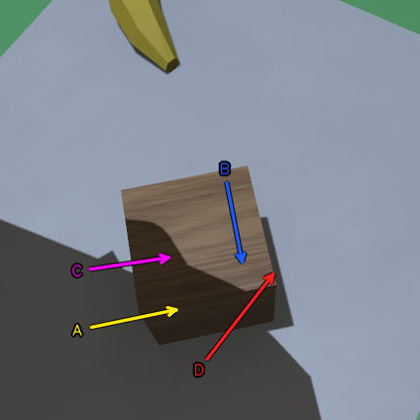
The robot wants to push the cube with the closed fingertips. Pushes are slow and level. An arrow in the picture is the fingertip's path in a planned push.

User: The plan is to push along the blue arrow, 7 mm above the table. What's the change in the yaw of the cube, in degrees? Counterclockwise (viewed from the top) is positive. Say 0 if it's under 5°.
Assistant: -35
